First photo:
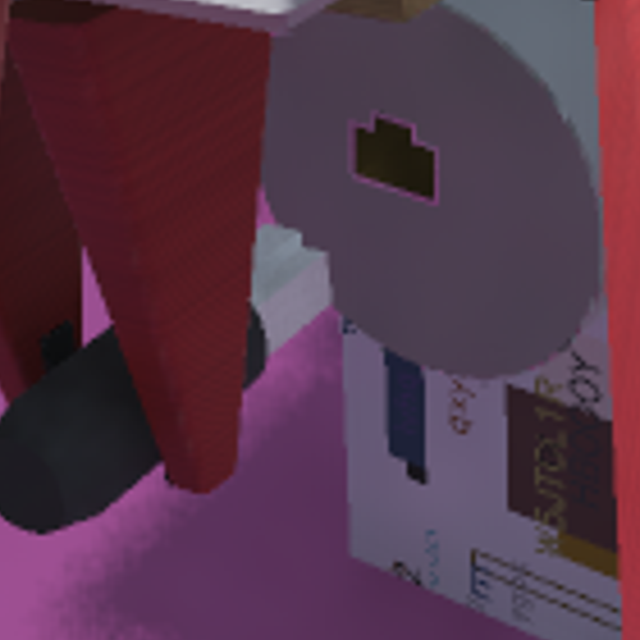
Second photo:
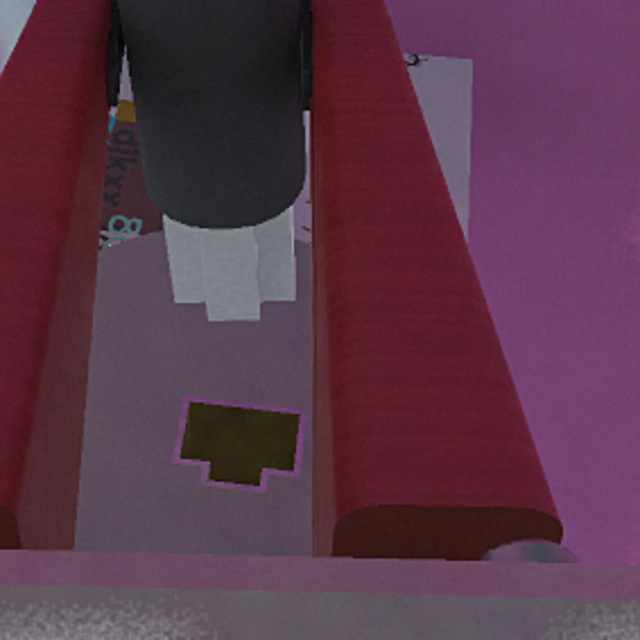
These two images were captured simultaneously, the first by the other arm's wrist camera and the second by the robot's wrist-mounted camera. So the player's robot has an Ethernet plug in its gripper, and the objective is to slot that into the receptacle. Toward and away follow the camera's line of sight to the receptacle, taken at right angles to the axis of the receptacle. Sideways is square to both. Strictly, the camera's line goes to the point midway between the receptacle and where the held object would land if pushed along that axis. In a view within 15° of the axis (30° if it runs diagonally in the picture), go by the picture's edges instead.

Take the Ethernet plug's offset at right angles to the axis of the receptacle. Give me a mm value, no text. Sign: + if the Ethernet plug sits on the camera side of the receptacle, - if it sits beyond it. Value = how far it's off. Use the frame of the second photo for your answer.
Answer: -3.1
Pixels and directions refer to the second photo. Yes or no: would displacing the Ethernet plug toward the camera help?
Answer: Yes
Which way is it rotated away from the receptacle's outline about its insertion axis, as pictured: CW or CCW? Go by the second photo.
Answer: CCW
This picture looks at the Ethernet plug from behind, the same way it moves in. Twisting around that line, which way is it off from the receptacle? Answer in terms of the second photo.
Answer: Counterclockwise.
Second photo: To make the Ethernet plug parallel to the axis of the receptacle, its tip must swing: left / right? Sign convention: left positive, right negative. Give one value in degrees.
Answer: 4
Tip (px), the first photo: (289, 267)
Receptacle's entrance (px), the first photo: (393, 162)
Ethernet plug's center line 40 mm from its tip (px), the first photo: (80, 438)
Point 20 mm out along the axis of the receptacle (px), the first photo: (298, 231)
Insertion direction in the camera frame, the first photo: [0.59, -0.33, 0.73]
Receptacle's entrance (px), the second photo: (240, 436)
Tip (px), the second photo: (235, 276)
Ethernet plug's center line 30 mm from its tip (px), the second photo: (214, 54)
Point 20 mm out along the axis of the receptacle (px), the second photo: (241, 322)
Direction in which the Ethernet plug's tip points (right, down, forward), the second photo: [0.07, 0.72, 0.69]
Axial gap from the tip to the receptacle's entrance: 23.2 mm
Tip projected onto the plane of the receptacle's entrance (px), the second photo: (235, 411)
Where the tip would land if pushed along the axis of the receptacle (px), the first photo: (400, 185)
